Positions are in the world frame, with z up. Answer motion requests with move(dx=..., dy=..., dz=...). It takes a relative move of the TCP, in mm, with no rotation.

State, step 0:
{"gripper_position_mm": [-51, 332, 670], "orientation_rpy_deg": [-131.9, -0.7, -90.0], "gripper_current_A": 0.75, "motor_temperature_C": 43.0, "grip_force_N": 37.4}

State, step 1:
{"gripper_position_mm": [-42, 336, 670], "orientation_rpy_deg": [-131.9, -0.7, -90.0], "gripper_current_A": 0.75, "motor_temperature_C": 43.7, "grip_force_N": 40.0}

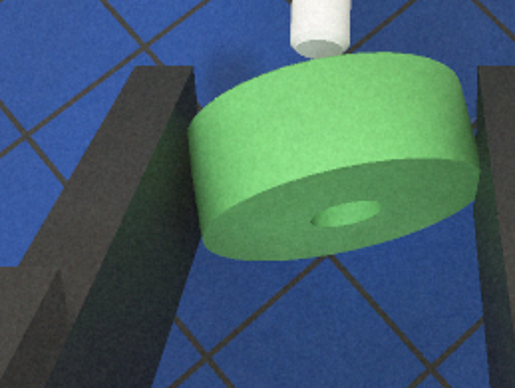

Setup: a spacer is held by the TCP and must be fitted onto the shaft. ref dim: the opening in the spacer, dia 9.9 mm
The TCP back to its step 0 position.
move(dx=-9, dy=-4, dz=0)

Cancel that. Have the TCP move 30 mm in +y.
move(dx=0, dy=30, dz=0)
